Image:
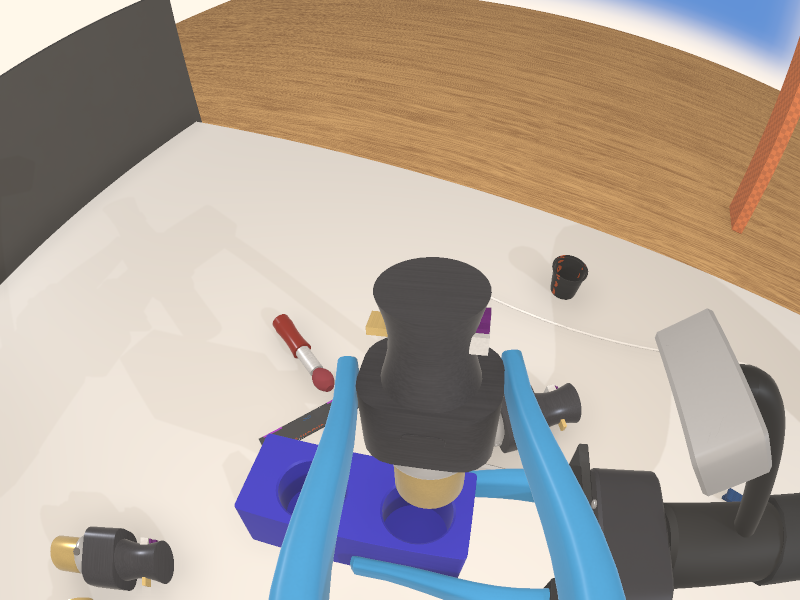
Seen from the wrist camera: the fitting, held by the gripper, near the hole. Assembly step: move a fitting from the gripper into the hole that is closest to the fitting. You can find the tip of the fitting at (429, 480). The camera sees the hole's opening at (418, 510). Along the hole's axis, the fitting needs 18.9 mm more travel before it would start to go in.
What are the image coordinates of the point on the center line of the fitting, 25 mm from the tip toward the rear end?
(430, 448)
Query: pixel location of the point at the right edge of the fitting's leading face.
(461, 483)
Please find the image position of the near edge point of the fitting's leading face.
(425, 508)
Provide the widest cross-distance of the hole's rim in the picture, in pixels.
72
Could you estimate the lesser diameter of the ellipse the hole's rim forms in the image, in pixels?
62
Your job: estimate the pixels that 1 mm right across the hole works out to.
2.2
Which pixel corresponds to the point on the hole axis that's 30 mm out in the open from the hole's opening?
(422, 478)
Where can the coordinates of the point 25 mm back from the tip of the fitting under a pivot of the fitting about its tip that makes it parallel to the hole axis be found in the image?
(434, 449)
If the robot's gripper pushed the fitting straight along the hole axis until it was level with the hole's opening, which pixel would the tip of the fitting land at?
(426, 500)
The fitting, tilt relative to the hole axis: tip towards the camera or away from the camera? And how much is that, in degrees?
0 degrees
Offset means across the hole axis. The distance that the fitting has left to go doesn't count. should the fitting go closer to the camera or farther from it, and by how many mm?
closer to the camera, 6.0 mm
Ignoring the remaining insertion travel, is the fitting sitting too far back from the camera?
Yes.
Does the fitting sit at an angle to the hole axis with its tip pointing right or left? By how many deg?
4 degrees right
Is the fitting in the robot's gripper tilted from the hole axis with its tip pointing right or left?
Right
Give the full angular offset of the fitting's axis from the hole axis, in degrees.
4
